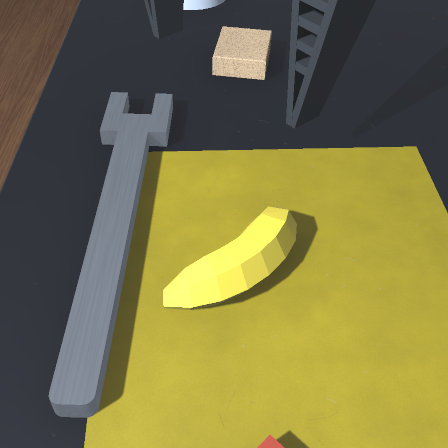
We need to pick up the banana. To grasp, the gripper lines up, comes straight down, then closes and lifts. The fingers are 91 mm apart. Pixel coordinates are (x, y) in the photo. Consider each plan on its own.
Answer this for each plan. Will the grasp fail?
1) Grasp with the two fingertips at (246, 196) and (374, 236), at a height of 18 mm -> Yes.
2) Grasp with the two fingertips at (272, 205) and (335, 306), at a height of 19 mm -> Yes.
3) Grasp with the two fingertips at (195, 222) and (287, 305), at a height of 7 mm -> No.
